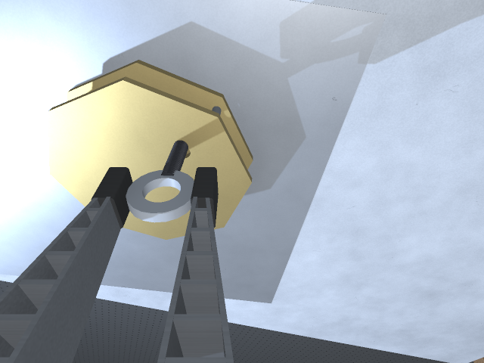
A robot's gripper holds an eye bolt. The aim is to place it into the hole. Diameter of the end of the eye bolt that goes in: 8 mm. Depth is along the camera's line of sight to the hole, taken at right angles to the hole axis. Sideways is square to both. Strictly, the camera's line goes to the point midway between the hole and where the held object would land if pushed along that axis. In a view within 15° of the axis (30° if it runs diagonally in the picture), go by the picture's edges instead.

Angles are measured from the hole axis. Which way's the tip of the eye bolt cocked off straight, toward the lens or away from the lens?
Away
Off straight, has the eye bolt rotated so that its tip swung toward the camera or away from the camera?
Away from the camera
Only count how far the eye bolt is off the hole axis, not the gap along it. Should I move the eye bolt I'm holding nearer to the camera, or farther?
I should move it farther.
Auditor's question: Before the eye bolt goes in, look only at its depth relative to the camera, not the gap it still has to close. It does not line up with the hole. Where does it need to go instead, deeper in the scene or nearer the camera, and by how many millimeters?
Deeper in the scene, 4 mm
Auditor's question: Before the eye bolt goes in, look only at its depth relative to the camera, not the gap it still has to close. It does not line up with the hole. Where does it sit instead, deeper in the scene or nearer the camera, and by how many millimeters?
Nearer the camera, 4 mm
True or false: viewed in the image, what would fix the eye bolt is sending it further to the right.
True
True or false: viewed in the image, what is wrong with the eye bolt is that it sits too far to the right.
False
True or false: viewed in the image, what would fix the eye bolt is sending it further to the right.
True
